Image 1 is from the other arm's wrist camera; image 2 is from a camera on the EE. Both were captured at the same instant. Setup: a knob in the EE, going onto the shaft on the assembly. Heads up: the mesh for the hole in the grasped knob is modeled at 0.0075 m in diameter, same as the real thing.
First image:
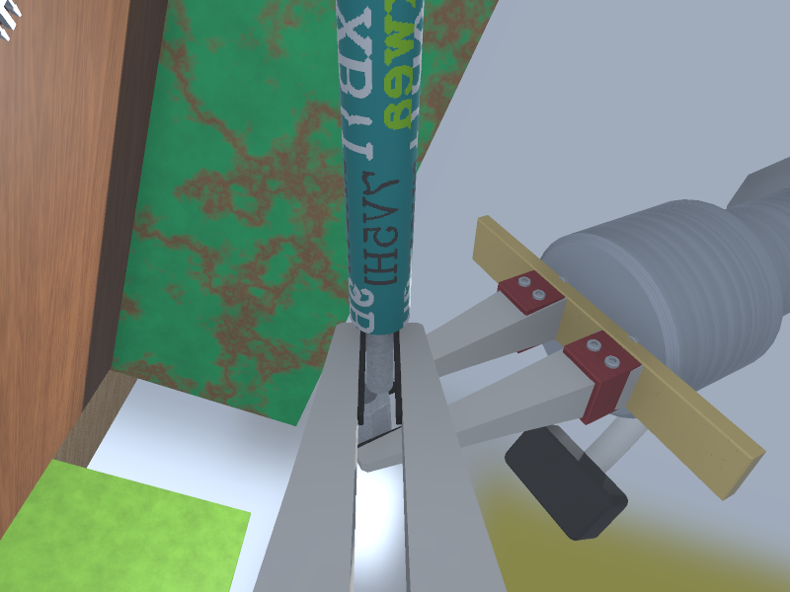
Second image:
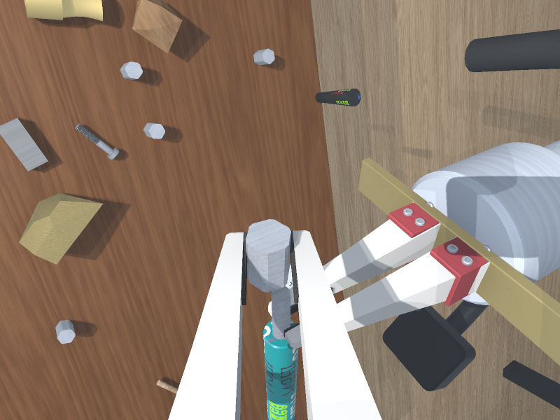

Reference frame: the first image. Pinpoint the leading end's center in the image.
(364, 393)
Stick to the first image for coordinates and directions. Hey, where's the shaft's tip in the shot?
(379, 383)
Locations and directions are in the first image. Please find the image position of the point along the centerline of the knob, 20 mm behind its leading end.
(368, 435)
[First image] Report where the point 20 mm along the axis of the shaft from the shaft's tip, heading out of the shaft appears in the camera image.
(379, 428)
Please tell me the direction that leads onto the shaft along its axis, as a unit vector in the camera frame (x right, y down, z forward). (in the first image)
[0.02, -0.76, -0.65]
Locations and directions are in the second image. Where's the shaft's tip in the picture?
(281, 293)
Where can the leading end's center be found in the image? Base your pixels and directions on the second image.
(268, 275)
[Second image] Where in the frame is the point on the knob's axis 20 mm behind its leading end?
(268, 237)
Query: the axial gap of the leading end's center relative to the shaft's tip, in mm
7.1 mm
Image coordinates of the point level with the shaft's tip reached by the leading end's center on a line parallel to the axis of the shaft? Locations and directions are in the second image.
(269, 287)
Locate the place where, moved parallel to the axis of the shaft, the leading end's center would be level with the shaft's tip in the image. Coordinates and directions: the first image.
(363, 376)
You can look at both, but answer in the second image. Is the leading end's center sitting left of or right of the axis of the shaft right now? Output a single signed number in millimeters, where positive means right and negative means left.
-4.3
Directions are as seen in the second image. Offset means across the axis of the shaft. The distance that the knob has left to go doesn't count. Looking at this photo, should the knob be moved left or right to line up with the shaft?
It should be moved right.
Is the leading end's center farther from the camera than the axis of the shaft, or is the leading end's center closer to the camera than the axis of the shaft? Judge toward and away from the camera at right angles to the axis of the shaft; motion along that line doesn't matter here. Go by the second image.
Farther
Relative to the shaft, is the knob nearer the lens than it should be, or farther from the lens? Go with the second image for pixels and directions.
Farther
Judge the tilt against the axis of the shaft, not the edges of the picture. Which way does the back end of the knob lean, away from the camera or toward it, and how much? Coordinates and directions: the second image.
Toward the camera, 3 degrees.
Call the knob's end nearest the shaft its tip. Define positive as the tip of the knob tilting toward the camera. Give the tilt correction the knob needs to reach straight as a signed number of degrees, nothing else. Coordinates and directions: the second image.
3
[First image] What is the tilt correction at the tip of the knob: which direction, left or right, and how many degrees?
Right, 3°
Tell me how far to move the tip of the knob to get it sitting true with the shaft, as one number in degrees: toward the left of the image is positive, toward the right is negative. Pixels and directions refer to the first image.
-3°
